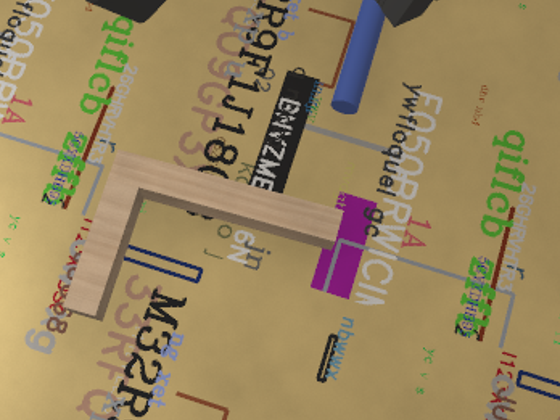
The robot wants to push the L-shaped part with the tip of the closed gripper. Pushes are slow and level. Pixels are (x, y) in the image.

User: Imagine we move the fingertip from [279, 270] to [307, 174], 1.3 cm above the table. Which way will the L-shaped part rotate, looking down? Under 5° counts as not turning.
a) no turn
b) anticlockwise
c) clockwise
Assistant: b
